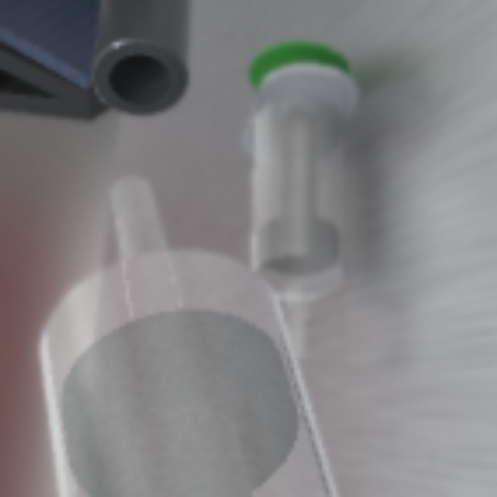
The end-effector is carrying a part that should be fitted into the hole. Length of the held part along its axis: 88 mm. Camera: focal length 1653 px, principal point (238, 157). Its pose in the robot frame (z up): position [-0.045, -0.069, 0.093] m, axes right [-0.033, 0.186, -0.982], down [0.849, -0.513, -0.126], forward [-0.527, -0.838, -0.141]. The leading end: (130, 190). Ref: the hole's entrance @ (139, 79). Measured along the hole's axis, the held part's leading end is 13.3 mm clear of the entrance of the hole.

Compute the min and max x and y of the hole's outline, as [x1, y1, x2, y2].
[108, 54, 170, 104]
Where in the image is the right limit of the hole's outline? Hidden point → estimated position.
(170, 82)
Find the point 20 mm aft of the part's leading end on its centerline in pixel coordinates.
(158, 321)
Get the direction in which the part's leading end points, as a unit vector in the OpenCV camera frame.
[-0.19, -0.62, 0.76]
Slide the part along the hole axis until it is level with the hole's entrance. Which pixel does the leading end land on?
(136, 114)
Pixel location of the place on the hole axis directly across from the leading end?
(133, 155)
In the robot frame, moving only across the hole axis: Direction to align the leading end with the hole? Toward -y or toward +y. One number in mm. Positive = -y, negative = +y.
-5
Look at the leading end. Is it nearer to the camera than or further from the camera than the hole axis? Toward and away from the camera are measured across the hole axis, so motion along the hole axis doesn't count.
Further
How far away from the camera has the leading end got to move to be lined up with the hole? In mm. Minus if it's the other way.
-5
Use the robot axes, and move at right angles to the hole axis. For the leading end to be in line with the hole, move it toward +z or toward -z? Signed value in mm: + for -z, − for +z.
0
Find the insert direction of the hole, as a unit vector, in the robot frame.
[-0.95, -0.32, -0.04]
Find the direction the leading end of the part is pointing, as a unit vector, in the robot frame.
[-0.92, -0.35, 0.16]
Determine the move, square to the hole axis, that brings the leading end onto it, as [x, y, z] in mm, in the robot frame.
[-1.6, 4.6, 0.4]
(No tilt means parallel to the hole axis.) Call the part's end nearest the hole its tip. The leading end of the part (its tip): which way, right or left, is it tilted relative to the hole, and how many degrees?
Left, 11°
